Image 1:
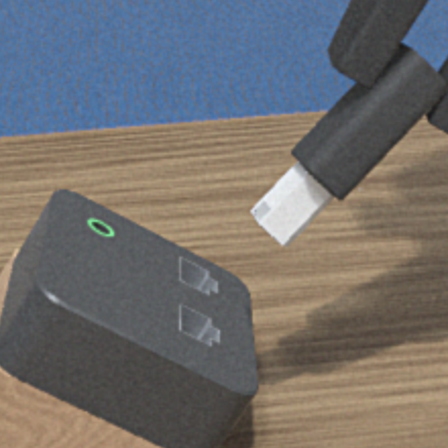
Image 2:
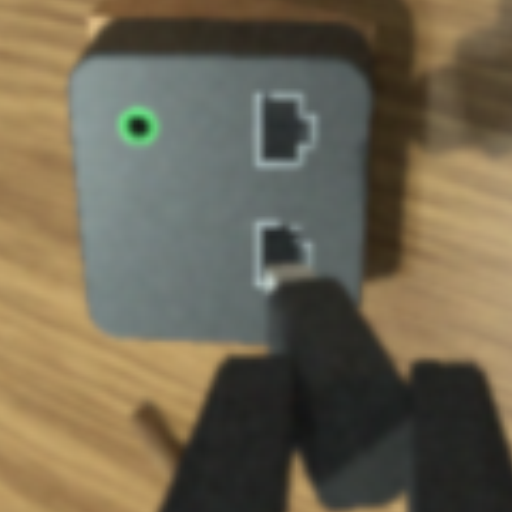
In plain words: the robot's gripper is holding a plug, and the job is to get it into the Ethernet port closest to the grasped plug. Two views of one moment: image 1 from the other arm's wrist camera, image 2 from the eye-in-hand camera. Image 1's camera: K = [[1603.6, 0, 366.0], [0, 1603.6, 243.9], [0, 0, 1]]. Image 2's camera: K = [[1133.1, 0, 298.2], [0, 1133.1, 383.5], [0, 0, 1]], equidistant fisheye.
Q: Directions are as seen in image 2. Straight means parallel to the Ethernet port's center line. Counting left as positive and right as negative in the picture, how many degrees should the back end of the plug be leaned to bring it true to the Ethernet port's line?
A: 13°
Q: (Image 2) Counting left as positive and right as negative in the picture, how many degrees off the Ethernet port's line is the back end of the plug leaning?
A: -13°
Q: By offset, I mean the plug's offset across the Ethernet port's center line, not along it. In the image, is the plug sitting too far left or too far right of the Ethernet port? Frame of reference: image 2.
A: Right
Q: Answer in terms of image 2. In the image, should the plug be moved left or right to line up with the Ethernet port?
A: Left
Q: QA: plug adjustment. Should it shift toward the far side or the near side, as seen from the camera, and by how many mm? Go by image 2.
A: Far side, 7 mm
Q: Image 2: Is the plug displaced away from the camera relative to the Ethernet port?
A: No
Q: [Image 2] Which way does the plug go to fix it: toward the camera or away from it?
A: Away from the camera, 7 mm.
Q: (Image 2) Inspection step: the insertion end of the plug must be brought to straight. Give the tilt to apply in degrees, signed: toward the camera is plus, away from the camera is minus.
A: 13°
